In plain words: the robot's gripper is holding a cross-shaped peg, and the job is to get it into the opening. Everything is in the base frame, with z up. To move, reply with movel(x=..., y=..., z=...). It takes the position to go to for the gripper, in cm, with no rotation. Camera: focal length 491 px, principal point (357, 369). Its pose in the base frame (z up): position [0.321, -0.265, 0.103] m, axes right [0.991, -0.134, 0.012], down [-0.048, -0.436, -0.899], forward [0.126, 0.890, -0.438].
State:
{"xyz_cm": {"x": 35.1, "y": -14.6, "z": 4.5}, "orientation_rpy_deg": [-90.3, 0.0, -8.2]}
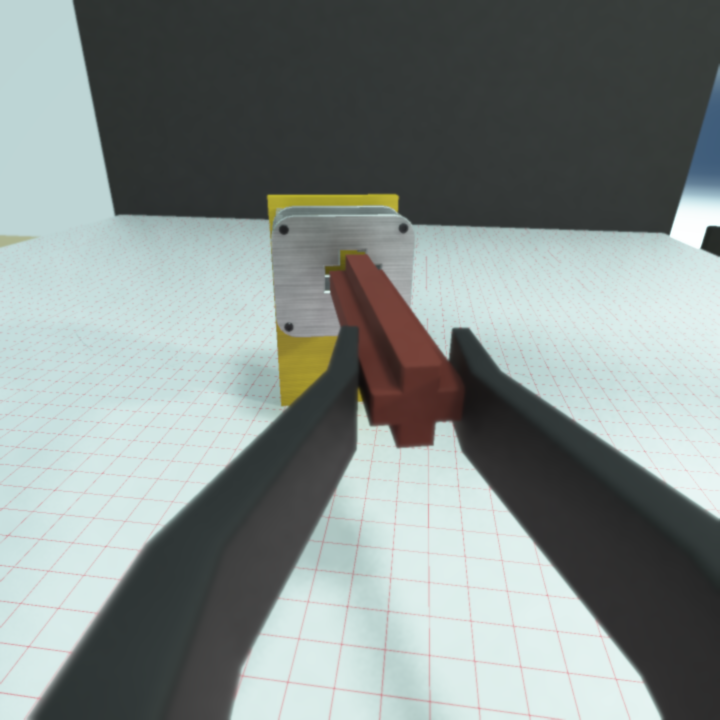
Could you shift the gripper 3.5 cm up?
movel(x=35.1, y=-14.6, z=8.0)

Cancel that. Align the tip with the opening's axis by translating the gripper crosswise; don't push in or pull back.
movel(x=35.1, y=-14.6, z=4.4)
